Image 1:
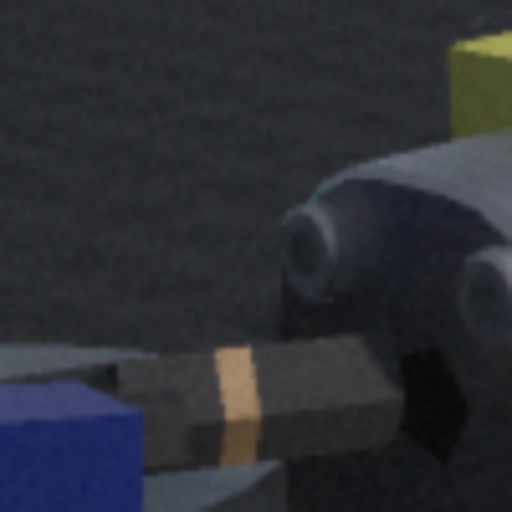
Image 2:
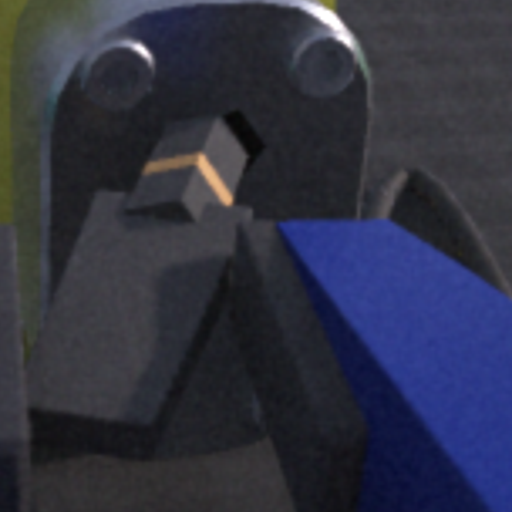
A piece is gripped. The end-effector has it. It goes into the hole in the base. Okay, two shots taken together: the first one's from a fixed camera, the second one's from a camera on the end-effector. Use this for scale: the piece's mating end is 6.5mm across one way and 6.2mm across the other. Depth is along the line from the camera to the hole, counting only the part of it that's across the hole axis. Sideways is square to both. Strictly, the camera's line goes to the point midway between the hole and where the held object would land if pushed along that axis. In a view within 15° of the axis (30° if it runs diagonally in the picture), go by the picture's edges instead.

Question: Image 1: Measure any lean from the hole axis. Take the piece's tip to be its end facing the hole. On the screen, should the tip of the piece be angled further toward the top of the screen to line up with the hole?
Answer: Yes
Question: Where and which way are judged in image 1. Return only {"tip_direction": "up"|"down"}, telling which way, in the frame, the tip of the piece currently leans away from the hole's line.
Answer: {"tip_direction": "down"}
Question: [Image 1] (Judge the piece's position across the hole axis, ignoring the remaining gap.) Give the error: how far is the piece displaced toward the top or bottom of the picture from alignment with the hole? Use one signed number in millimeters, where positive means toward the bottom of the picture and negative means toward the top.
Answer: -2 mm
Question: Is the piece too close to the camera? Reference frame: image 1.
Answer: No.
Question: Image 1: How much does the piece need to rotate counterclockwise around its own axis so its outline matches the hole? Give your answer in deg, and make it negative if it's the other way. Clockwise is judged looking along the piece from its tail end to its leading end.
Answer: -1
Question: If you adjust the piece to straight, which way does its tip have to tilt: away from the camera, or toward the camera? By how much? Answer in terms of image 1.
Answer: Away from the camera, 24 degrees
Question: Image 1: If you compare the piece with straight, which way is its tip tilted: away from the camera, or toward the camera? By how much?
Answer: Toward the camera, 24 degrees
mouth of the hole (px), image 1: [430, 402]
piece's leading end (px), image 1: [392, 383]
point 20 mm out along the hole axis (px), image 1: [143, 488]
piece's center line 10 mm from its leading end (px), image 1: [219, 403]
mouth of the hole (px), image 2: [223, 149]
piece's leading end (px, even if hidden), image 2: [205, 145]
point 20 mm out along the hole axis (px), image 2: [309, 279]
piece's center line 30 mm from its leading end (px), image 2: [114, 355]
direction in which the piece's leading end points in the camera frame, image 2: [0.24, -0.43, 0.87]
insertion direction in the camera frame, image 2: [-0.20, -0.45, 0.87]
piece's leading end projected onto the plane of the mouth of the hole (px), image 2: [201, 139]
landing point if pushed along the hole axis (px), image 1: [408, 378]
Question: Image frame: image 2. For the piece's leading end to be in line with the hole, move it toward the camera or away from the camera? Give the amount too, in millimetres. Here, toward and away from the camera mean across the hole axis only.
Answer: away, 2 mm
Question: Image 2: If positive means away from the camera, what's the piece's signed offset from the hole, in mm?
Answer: -2 mm
